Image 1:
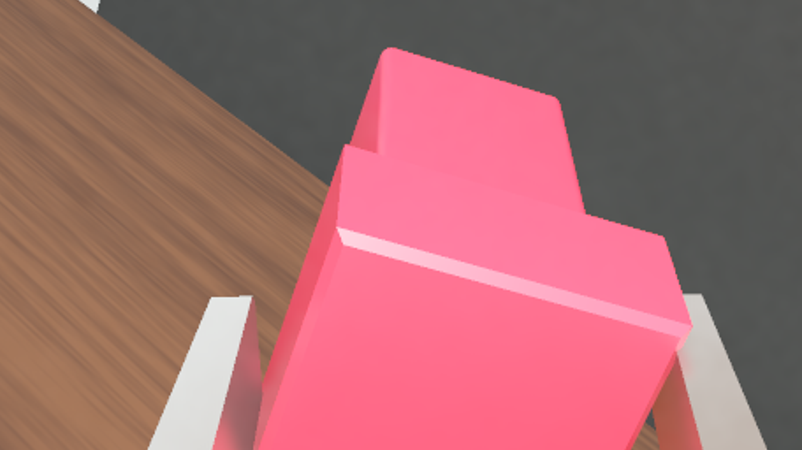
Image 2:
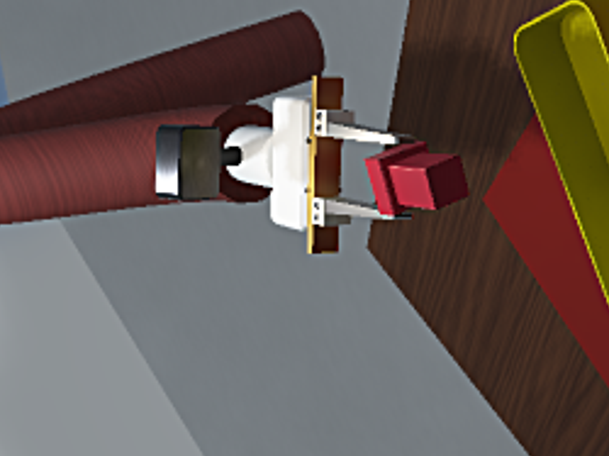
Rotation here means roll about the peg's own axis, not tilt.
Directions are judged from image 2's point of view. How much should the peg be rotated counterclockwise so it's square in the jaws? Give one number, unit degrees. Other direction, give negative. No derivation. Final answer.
-19
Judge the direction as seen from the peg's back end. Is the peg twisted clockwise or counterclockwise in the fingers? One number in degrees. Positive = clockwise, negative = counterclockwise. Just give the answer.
19
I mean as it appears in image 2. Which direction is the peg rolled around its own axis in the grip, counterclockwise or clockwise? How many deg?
counterclockwise, 19°
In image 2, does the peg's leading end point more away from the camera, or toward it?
toward
